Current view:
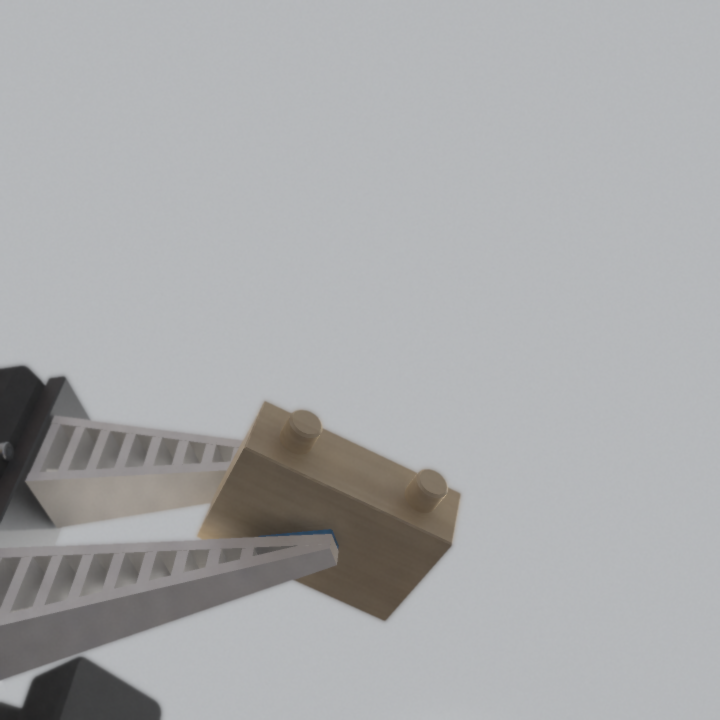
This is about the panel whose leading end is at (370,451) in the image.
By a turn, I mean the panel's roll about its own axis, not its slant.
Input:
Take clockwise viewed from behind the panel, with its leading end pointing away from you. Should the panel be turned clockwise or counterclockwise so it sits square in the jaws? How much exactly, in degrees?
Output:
8° clockwise
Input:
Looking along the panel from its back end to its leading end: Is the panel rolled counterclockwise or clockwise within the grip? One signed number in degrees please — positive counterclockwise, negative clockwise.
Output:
8
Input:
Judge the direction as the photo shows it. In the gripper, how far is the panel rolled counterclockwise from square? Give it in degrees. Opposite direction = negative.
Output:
-8
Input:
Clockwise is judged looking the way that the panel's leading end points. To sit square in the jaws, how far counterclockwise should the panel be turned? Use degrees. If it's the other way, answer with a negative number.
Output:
-8
